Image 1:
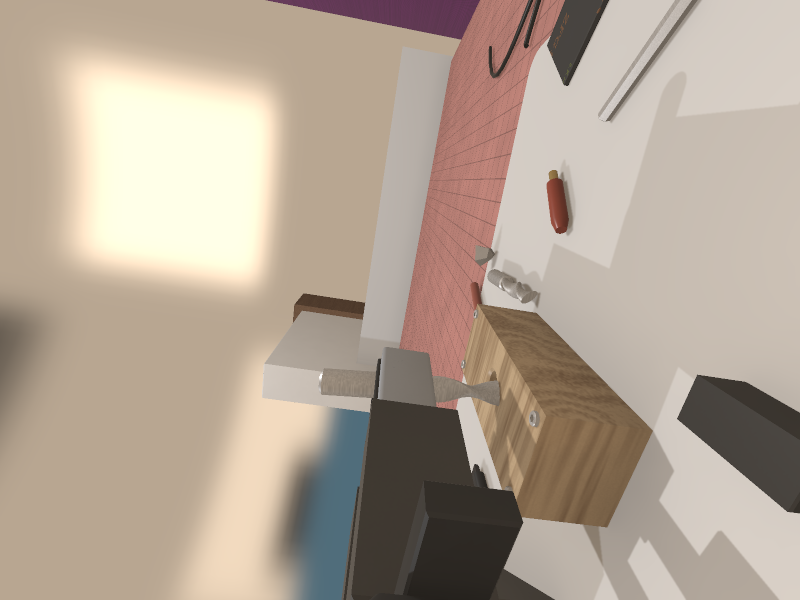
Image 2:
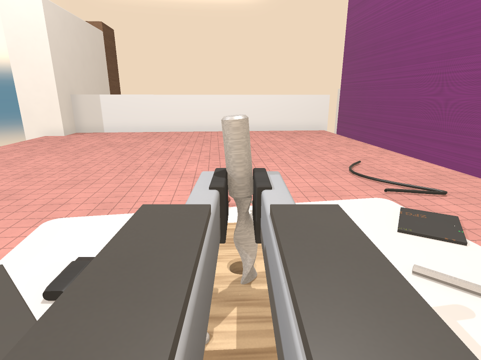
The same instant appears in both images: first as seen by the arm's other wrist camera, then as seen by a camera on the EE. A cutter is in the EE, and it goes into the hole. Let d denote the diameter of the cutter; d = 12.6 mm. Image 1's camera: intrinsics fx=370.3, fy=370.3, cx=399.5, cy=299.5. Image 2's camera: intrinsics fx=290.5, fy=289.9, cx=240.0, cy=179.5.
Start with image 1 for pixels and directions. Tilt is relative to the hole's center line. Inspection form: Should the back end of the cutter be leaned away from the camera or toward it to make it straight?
The back end should be leaned 3° toward the camera.
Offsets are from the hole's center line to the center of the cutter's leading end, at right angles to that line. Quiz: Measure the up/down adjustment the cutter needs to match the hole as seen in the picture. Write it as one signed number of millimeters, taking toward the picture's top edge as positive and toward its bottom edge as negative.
+3.9 mm
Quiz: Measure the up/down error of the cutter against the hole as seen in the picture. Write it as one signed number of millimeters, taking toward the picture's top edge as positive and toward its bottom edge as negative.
-3.9 mm
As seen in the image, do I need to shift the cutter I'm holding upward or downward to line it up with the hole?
upward
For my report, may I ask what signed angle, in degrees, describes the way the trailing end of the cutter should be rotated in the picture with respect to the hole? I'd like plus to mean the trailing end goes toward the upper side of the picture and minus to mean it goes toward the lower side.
+4°
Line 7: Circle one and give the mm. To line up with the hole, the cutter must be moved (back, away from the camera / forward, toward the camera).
Back, away from the camera, 12.9 mm
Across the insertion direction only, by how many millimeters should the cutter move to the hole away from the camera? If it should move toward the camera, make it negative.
+12.9 mm
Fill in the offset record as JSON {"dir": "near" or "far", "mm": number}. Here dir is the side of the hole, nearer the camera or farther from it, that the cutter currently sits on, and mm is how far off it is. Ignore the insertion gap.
{"dir": "near", "mm": 12.9}
